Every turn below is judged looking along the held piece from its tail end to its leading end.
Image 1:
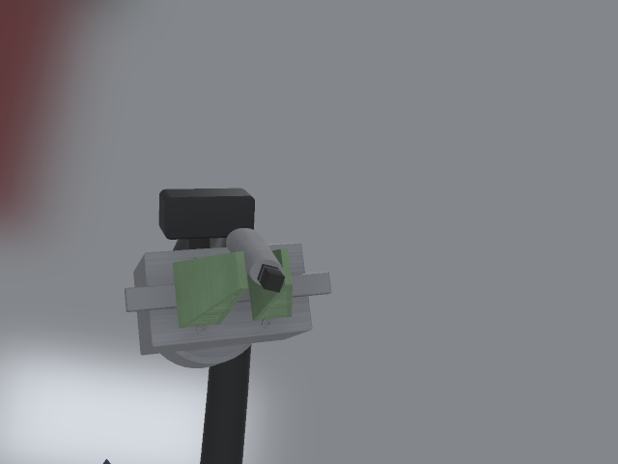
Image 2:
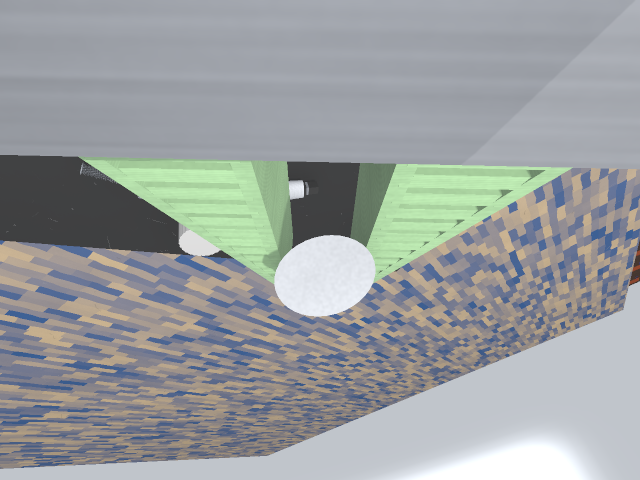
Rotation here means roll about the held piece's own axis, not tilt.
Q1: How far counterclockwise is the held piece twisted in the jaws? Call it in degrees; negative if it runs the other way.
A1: 17.5
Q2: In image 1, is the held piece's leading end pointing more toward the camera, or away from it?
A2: toward
